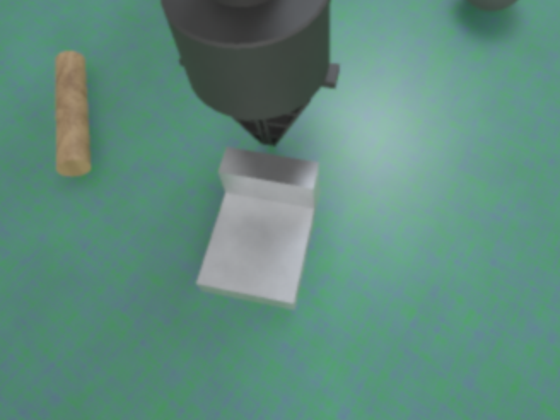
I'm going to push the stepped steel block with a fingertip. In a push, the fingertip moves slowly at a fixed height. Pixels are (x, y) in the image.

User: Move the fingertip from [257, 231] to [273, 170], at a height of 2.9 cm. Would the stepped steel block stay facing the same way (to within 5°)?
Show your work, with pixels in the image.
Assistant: In the image, it goes mostly up.
The center of mass is at [265, 218]. Projected to the push's height, it's at [262, 209].
The push's line passes through the center of mass.
Pushing up, through the center of mass, slides it with almost no turn.
Answer: Yes.
